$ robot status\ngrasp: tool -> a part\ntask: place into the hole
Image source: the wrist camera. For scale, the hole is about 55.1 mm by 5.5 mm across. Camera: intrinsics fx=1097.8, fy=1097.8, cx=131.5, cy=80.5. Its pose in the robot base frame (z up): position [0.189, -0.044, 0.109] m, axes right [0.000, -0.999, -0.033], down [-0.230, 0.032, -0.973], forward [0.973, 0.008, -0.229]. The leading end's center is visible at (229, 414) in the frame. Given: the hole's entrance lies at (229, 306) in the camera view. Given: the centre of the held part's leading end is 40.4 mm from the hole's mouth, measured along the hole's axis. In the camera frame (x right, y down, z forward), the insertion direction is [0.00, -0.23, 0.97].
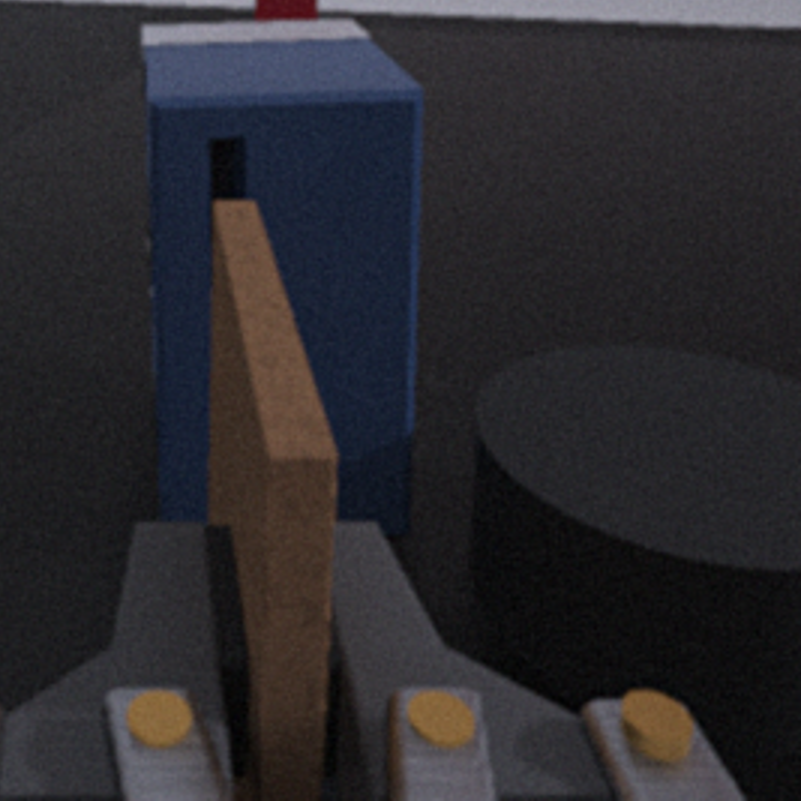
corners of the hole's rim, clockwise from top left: (208, 137), (245, 136), (248, 463), (214, 464)
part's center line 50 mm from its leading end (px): (286, 763)
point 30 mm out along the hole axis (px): (249, 405)
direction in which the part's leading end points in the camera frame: [0.00, -0.23, 0.97]
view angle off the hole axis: 25.3 degrees
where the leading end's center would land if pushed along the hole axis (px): (206, 278)

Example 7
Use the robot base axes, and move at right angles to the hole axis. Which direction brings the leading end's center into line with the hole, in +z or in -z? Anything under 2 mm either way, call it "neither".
-z

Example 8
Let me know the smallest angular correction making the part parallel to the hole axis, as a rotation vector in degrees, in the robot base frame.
[0, 0, 0]

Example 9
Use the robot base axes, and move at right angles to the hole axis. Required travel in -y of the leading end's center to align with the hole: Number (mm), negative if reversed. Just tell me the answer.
+3.5

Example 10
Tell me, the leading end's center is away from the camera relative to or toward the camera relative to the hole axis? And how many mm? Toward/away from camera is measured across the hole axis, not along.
toward, 5.3 mm

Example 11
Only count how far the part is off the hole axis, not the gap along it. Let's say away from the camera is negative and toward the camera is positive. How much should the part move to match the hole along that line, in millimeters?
-5.3 mm

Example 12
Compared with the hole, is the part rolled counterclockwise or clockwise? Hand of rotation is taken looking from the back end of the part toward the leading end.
clockwise

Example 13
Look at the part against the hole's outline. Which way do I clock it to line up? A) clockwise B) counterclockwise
B

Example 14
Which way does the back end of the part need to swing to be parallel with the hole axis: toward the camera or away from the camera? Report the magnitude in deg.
0.0 degrees

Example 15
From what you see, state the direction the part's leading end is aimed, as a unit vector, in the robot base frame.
[1.00, 0.00, 0.00]

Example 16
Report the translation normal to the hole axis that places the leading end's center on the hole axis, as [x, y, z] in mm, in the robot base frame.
[0.0, -3.5, -4.9]
